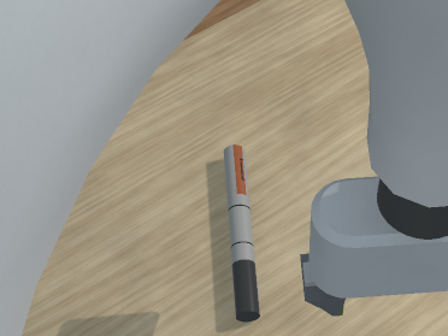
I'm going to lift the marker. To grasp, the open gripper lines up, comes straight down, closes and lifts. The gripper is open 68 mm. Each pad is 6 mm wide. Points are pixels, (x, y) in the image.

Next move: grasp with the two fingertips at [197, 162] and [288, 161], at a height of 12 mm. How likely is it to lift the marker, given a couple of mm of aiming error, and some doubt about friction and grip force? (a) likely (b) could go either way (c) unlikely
b
